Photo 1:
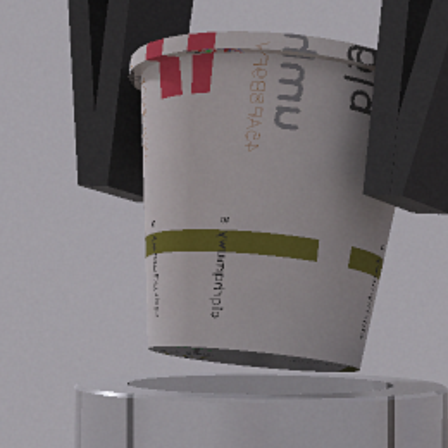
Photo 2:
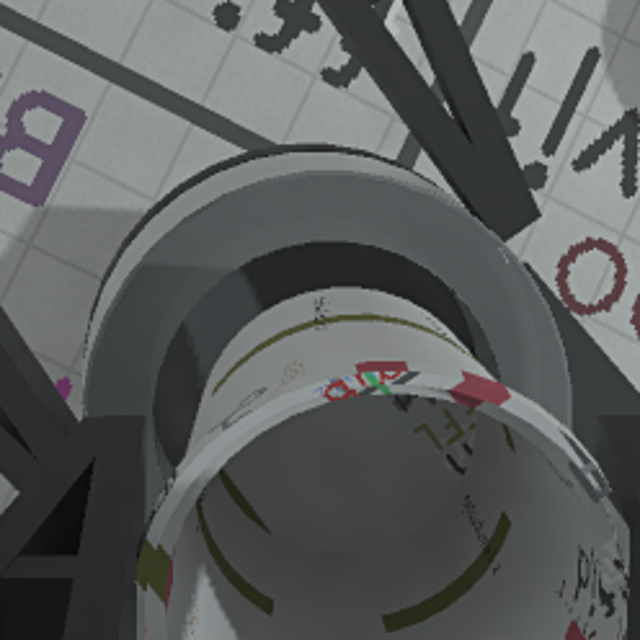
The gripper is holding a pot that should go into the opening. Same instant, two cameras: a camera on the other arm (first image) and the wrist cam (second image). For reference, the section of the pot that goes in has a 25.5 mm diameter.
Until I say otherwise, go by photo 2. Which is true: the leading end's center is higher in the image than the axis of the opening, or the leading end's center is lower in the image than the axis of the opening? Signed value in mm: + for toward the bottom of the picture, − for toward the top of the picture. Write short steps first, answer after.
Leading end at (342, 424), opening at (329, 416)
Gap along the axis ≈ 2.8 mm
Pushed straight in, it lands at (339, 417)
Its miss has a component of 0.6 px toward the bottom of the picture
Scale that way ≈ 11.04 px/mm
Offset = 0.6 / 11.04 = 0.1 mm
Answer: 0.1
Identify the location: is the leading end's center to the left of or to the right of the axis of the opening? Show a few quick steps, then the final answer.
Leading end at (342, 424), opening at (329, 416)
Gap along the axis ≈ 2.8 mm
Pushed straight in, it lands at (339, 417)
Its miss has a component of 10.0 px to the right
Scale that way ≈ 11.08 px/mm
Offset = 10.0 / 11.08 = 0.9 mm
Answer: Right
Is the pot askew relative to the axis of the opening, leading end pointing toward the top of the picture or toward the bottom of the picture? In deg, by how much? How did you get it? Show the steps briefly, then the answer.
Leading end at (342, 424)
30 mm back along its center line: (379, 580)
If it were straight, that would be at (385, 519)
The difference has a component of 62.3 px toward the bottom of the picture
At about 13.18 px/mm, that's 62.3 / 13.18 = 4.7 mm
Its rear end leans asin(4.7 / 30) = 9° that way, so its leading end points toward the top of the picture
Answer: Up, 9 deg
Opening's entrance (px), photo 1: (259, 383)
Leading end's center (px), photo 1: (253, 359)
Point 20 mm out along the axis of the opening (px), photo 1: (259, 216)
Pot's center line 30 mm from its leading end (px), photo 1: (276, 117)
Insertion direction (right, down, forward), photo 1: [0.00, 1.00, -0.06]
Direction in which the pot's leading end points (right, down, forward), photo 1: [-0.11, 0.98, -0.18]
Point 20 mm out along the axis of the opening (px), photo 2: (354, 474)
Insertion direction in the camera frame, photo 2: [-0.07, -0.04, 1.00]
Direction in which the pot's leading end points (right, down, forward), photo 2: [-0.06, -0.20, 0.98]
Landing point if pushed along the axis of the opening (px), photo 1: (253, 383)
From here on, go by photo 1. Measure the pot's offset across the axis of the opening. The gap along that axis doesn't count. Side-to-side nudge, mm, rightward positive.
0.7 mm
